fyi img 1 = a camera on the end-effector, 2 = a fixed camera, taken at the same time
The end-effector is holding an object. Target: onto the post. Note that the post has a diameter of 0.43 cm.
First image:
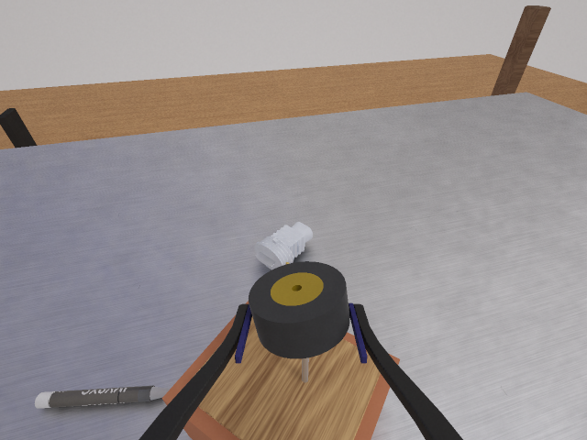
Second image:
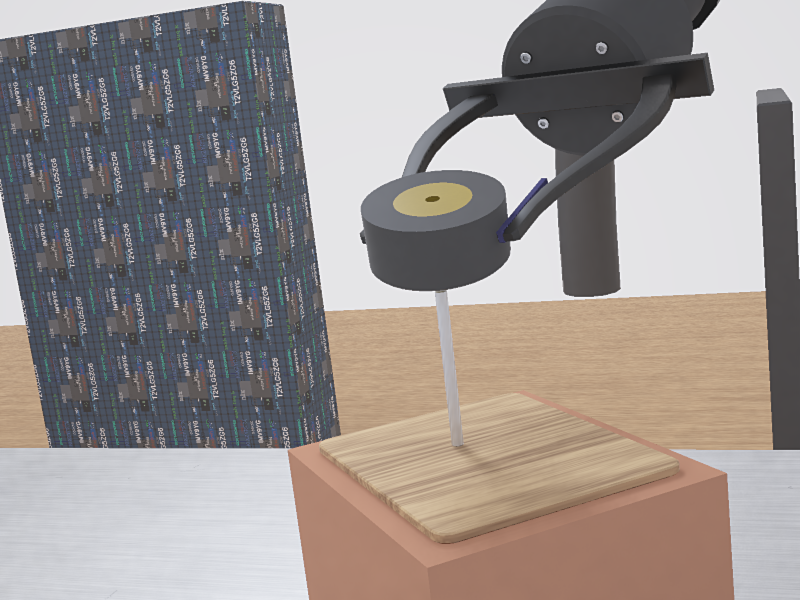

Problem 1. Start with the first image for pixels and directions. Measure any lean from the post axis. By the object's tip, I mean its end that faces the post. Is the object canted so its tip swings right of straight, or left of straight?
Right

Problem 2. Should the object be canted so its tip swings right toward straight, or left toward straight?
Left

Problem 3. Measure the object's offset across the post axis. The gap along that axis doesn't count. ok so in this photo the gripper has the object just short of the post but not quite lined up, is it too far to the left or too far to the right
too far to the left

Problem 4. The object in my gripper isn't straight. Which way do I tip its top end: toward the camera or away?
Toward the camera.

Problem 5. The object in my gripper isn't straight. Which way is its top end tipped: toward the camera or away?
Away from the camera.
